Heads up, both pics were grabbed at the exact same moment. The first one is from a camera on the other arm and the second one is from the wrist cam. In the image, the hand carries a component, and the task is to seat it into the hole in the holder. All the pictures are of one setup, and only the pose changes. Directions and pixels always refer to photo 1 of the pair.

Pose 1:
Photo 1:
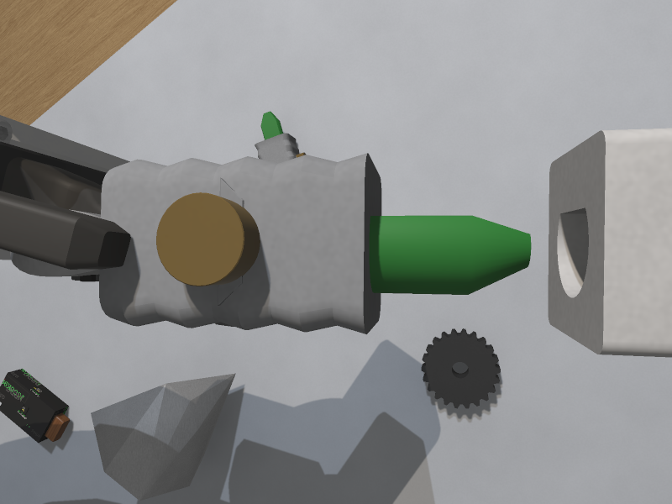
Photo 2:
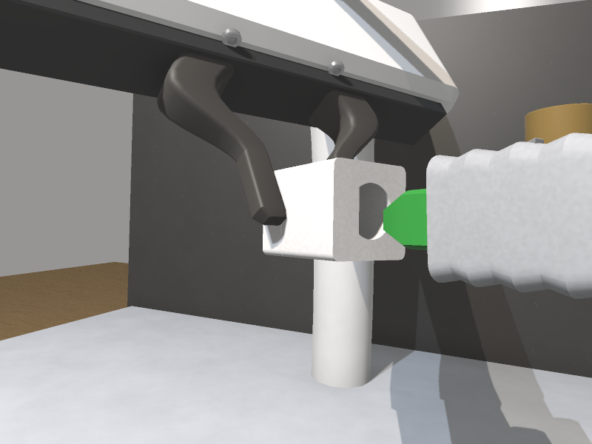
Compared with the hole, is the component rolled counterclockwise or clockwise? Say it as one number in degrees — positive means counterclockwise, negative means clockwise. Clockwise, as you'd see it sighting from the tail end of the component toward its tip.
2

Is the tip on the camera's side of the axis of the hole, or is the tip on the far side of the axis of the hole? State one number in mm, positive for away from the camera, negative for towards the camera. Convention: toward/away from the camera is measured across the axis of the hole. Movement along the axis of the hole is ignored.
1.9
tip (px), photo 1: (526, 246)
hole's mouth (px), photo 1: (571, 243)

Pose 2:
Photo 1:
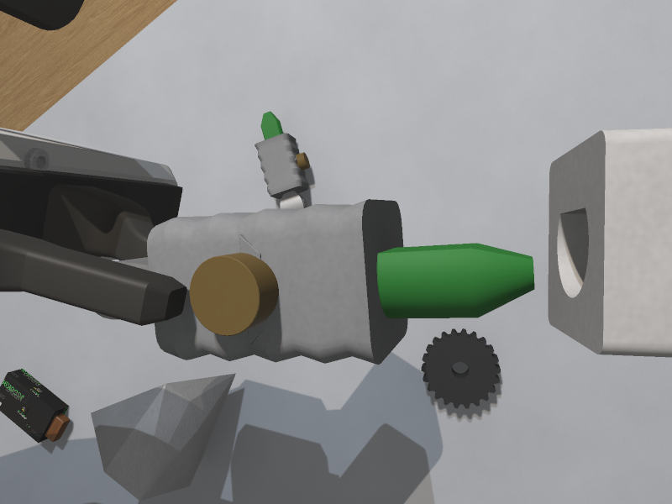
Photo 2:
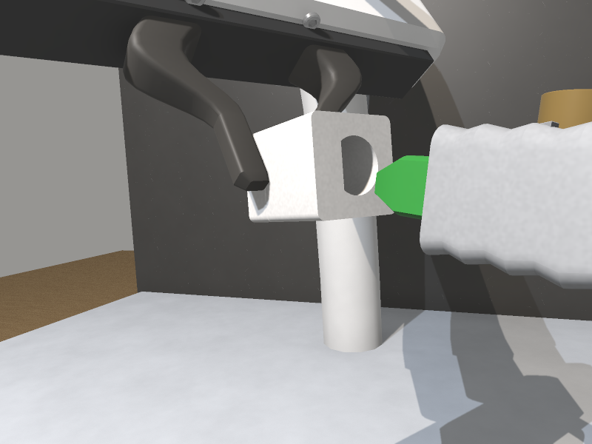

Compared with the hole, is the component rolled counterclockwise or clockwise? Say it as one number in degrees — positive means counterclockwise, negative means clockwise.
-4

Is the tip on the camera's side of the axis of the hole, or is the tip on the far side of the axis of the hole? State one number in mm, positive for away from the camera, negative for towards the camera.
3.9
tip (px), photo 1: (533, 269)
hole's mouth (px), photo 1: (571, 243)
